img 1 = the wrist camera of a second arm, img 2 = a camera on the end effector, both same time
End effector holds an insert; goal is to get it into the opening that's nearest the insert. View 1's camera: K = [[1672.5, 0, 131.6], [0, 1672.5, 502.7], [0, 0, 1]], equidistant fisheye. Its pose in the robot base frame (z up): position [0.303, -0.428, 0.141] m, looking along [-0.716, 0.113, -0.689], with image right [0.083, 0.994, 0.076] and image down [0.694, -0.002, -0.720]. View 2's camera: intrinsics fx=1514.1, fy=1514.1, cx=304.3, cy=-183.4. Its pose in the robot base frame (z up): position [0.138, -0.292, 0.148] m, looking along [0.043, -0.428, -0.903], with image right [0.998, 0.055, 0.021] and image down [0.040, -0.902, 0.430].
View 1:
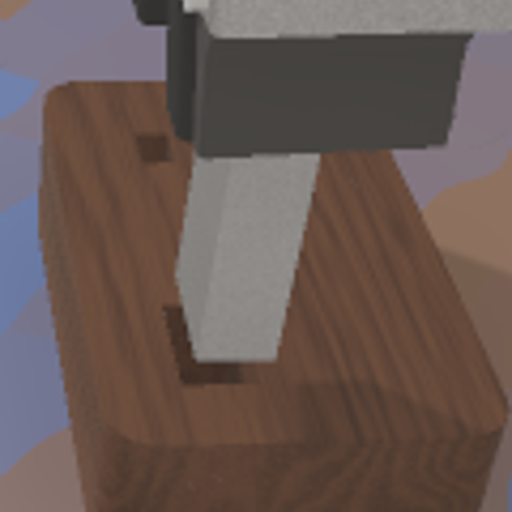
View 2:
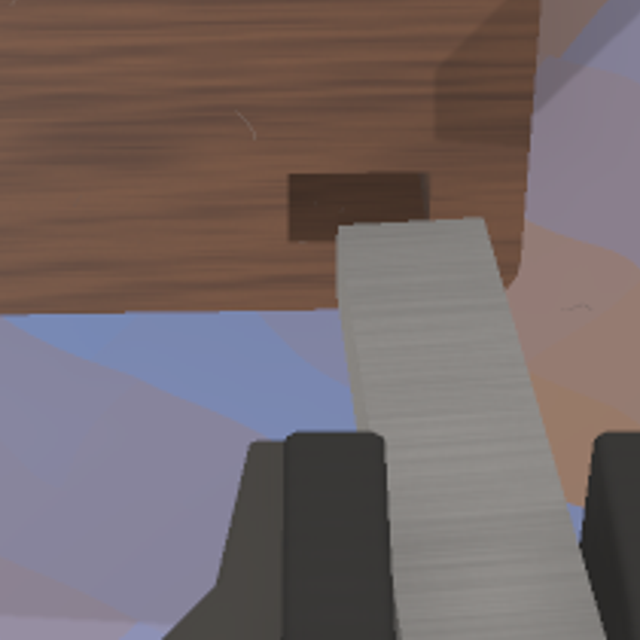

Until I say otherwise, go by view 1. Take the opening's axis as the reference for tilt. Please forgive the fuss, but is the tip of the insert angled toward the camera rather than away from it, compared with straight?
No

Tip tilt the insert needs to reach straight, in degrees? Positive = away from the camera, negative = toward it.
-3.0°

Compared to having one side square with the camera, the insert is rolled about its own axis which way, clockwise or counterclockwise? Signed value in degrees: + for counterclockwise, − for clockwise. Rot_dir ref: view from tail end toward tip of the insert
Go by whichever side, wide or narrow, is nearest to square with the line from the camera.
16.9

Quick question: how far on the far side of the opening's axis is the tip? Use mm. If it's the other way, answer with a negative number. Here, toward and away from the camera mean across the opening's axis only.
-4.5

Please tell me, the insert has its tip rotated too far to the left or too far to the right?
Too far to the left.

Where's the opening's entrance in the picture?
(209, 343)

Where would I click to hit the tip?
(224, 316)

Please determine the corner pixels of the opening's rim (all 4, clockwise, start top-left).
(161, 305), (236, 304), (260, 383), (181, 385)

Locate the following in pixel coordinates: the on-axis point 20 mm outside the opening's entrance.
(229, 200)

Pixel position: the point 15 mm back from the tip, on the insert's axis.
(244, 210)

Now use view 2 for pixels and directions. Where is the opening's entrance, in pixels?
(359, 207)

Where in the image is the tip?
(409, 256)

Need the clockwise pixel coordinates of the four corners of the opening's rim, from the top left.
(288, 174), (431, 172), (428, 240), (288, 242)

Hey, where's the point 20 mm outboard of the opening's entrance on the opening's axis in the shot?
(370, 349)

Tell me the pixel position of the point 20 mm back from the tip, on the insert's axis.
(442, 407)

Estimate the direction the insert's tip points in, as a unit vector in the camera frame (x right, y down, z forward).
[-0.08, -0.41, 0.91]

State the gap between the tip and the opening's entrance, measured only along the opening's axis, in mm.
7.6 mm

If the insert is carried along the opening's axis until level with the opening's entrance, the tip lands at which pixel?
(403, 207)

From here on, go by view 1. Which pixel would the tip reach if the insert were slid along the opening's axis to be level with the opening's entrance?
(216, 368)
